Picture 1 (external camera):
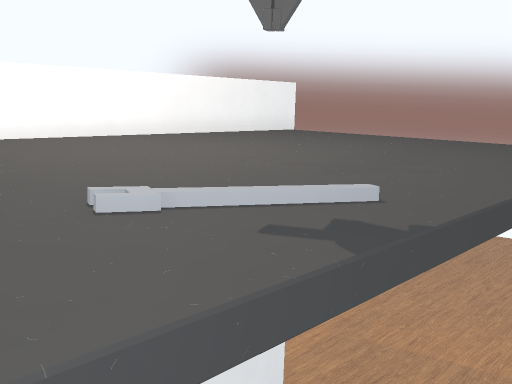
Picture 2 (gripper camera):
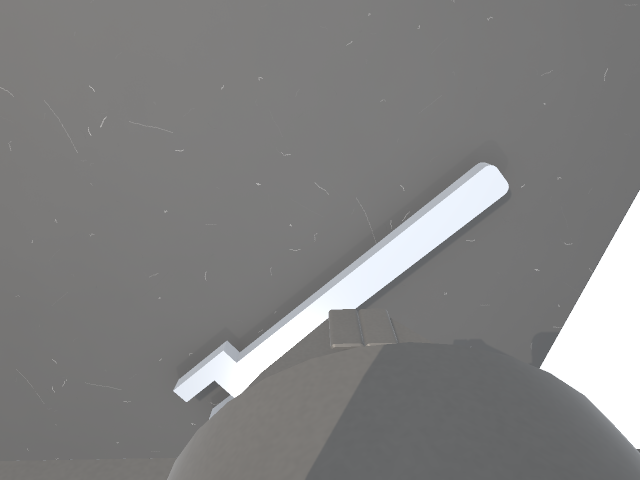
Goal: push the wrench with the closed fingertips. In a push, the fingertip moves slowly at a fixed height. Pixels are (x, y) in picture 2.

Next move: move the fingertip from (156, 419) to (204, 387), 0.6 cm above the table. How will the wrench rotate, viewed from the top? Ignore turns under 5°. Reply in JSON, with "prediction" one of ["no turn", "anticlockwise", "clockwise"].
{"prediction": "no turn"}
